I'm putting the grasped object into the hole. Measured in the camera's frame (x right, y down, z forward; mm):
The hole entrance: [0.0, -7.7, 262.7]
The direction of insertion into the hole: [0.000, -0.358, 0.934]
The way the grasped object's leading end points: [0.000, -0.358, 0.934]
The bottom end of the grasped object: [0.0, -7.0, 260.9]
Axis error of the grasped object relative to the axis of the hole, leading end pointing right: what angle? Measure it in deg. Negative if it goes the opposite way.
0

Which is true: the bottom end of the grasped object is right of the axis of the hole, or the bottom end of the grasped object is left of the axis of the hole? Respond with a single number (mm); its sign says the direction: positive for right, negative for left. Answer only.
0.0

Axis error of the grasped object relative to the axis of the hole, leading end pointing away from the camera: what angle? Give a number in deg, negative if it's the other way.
0
